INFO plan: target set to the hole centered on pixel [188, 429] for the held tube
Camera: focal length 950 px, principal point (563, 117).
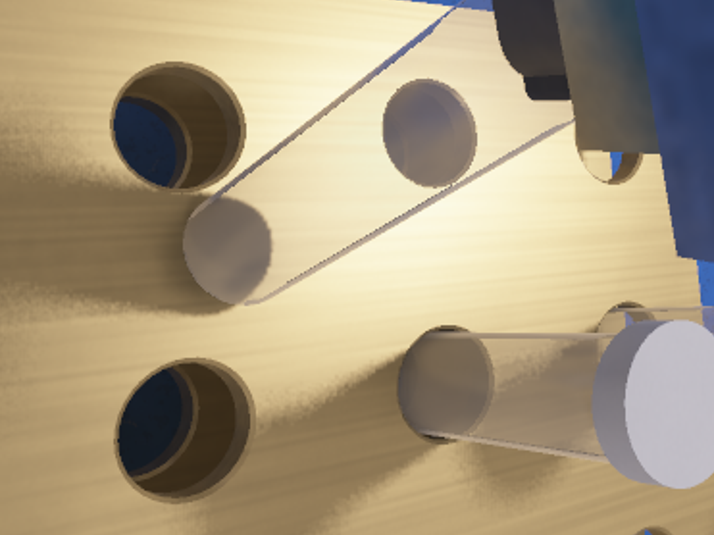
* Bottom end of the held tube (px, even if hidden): (237, 250)
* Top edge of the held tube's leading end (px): (236, 201)
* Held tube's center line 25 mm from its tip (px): (326, 190)
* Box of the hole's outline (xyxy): [119, 362, 251, 498]
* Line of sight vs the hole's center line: 19.8°
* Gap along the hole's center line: 3.2 mm
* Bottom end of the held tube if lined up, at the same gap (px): (196, 431)
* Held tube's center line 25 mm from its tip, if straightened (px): (313, 238)
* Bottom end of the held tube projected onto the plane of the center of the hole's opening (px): (229, 251)

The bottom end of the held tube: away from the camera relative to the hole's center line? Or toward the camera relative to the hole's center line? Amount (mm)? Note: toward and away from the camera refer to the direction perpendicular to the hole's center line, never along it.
3.3 mm away

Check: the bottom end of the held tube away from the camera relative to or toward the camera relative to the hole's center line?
Away

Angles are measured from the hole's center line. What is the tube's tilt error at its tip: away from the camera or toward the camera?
The tip is off by 4.2° toward the camera.

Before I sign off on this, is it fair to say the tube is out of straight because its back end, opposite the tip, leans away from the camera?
Yes

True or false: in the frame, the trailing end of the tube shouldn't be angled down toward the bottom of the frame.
False
